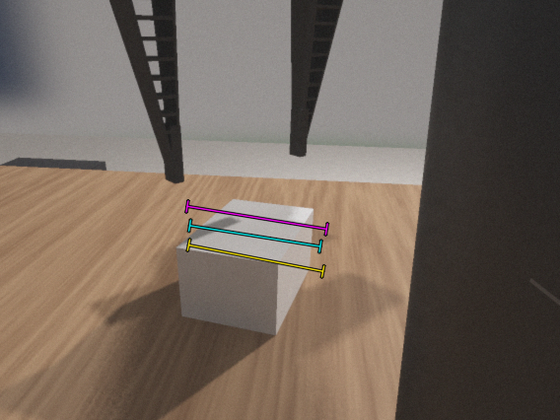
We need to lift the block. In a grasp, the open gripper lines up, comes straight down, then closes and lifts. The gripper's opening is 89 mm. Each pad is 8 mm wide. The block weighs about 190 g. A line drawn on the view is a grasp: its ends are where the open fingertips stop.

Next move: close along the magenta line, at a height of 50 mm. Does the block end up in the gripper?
No.
